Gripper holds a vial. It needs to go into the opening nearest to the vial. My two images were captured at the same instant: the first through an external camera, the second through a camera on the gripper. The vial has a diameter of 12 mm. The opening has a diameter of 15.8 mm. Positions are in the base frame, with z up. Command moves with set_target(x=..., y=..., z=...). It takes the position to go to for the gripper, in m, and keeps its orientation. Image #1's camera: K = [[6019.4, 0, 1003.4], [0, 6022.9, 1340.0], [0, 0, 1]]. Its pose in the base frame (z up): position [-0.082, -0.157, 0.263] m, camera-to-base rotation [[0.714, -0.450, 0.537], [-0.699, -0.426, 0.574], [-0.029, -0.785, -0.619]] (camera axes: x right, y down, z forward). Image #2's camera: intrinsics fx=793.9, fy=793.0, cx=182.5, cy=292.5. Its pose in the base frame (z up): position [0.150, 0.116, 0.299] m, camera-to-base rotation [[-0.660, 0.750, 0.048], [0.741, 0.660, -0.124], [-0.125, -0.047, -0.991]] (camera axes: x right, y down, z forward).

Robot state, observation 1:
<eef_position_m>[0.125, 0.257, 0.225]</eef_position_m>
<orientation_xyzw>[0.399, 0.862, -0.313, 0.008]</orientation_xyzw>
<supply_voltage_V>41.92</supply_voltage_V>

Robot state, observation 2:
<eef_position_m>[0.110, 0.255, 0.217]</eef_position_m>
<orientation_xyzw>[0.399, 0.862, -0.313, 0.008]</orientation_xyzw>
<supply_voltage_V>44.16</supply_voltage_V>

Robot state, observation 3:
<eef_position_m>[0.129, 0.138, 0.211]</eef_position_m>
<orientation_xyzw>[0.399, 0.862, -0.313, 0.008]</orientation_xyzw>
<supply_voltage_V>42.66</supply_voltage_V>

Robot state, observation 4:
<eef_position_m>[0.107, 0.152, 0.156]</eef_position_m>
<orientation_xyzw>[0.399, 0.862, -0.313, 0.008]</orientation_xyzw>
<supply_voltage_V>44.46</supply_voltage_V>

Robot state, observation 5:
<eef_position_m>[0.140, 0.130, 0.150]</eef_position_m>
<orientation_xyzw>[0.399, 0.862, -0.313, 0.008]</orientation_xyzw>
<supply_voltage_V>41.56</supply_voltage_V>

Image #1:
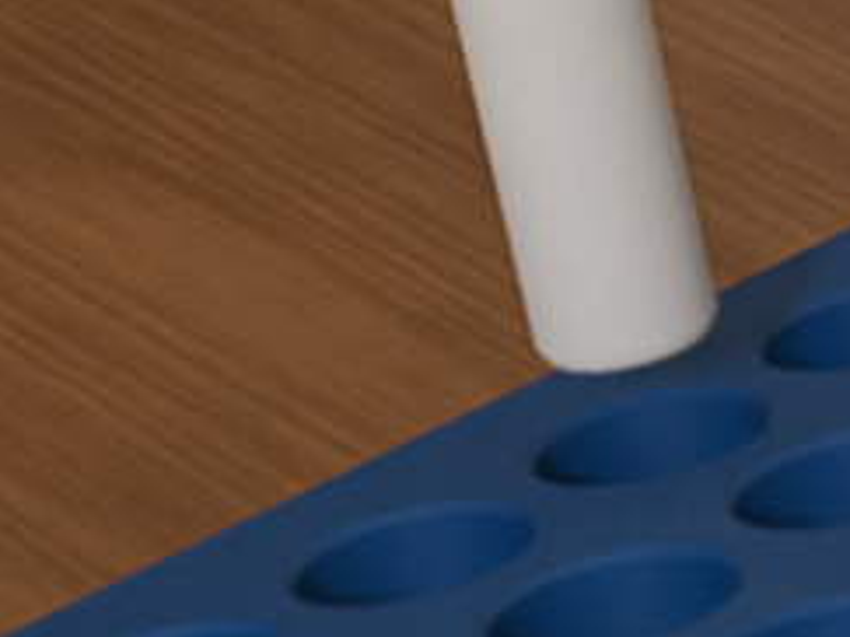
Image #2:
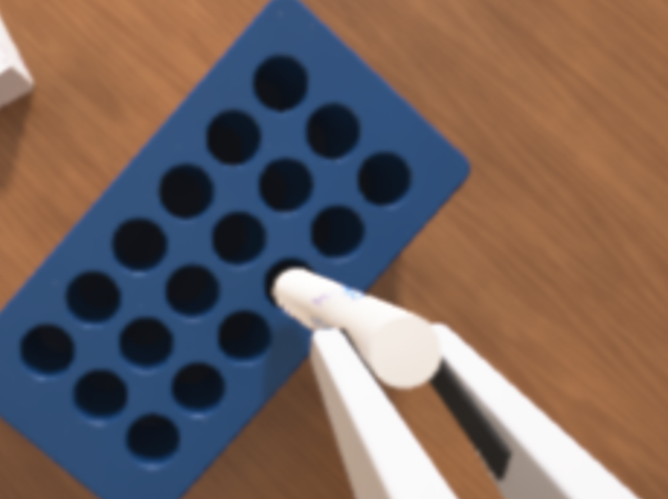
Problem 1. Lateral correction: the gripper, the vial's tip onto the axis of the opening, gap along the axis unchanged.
set_target(x=0.139, y=0.129, z=0.150)

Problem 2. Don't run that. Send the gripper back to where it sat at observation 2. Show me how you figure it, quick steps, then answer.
Now at [0.140, 0.130, 0.150]
Move by [-0.030, 0.125, 0.067]
x: 0.140 - 0.030 = 0.110
y: 0.130 + 0.125 = 0.255
z: 0.150 + 0.067 = 0.217
=> set_target(x=0.110, y=0.255, z=0.217)

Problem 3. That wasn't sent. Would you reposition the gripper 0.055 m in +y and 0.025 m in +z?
set_target(x=0.140, y=0.185, z=0.175)

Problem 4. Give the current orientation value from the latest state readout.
[0.399, 0.862, -0.313, 0.008]
